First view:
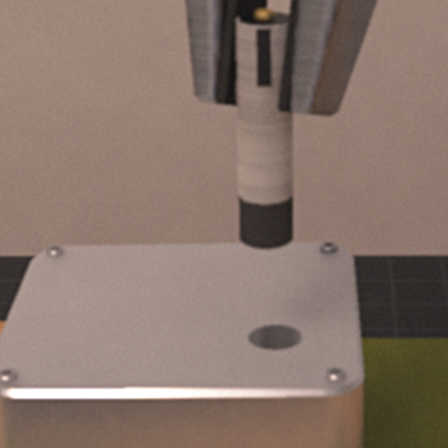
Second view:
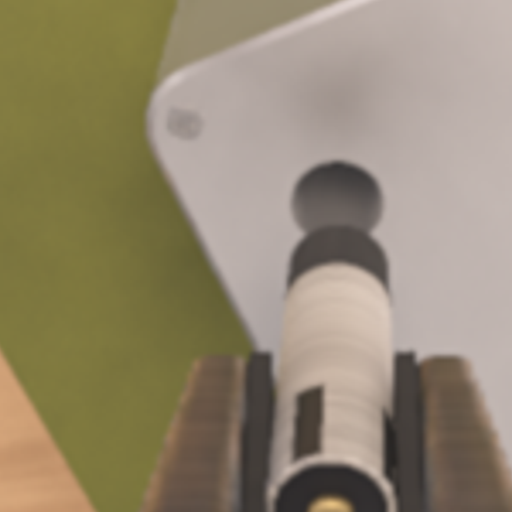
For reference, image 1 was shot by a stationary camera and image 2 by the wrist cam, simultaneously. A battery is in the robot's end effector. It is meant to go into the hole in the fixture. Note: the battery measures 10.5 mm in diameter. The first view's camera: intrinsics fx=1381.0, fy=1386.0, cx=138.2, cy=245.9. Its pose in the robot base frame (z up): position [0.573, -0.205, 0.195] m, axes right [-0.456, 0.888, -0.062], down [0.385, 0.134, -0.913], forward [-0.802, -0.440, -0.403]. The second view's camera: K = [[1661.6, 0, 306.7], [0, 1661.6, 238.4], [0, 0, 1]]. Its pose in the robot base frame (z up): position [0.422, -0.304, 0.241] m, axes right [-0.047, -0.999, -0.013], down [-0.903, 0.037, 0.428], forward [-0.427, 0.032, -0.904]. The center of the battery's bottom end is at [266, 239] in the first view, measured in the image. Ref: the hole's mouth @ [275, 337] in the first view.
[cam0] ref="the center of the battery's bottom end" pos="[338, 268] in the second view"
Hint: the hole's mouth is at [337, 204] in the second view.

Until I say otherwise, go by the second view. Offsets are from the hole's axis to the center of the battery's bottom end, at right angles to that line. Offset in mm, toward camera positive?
3 mm

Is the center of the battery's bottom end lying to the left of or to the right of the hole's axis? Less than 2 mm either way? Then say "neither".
neither

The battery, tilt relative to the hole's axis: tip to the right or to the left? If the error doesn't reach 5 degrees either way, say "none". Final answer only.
none
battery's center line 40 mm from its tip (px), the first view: [264, 39]
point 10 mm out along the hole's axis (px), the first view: [274, 292]
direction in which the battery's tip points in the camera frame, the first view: [0.04, 0.91, 0.41]
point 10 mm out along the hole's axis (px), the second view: [337, 240]
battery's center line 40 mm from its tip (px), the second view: [331, 484]
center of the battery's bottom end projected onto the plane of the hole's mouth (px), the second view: [338, 181]
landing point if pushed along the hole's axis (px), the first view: [269, 343]
